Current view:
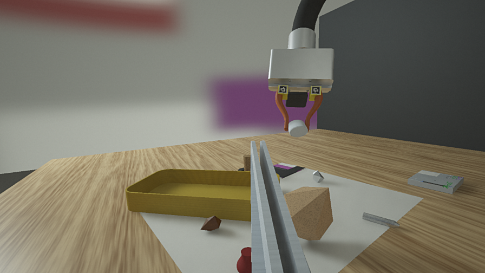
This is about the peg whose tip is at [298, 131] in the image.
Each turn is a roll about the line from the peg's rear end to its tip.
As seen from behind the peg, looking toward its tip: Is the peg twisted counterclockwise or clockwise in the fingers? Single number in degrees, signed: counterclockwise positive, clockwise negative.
-12
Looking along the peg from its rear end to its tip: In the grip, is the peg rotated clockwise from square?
Yes
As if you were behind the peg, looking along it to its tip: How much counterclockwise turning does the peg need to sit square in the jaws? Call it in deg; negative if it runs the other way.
+12
